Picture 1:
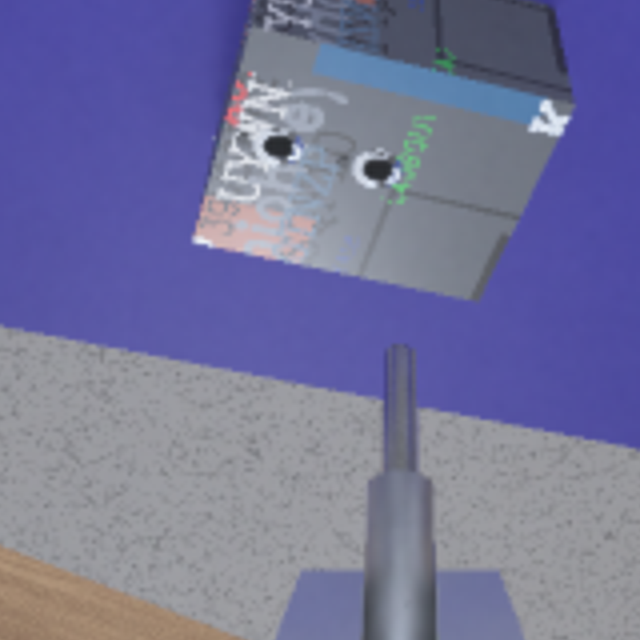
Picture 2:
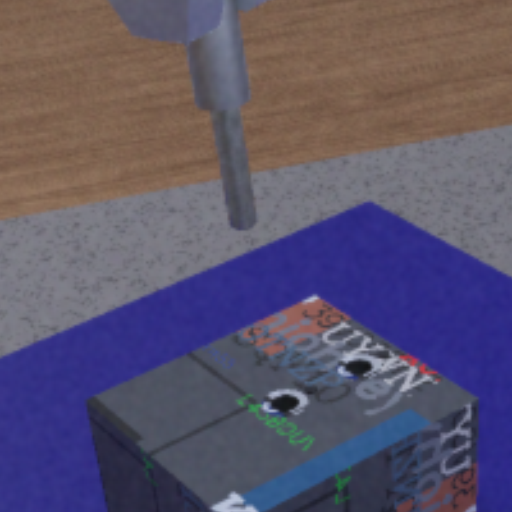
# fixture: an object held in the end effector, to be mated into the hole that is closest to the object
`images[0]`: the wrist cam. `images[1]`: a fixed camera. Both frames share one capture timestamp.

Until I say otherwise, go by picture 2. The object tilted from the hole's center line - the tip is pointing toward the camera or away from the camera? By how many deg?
Toward, 3°
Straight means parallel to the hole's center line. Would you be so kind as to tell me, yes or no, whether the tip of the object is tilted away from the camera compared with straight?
No
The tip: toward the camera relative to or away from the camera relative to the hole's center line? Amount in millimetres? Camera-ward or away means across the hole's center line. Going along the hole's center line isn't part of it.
Toward, 1.2 mm
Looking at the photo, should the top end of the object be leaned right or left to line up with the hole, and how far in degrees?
Right, 3°
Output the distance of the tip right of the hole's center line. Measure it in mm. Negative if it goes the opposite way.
-3.5
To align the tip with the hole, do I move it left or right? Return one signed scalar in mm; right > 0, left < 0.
+3.5
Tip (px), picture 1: (399, 350)
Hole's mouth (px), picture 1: (377, 169)
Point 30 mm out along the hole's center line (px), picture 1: (373, 331)
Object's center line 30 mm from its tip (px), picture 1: (399, 598)
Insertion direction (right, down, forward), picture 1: [0.00, -0.57, 0.82]
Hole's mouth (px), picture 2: (284, 403)
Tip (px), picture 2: (243, 225)
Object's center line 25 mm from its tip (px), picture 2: (214, 47)
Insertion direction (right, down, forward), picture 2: [0.06, 0.76, 0.65]
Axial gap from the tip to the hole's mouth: 31.4 mm
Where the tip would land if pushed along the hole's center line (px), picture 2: (262, 409)
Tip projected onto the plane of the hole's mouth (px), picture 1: (399, 179)
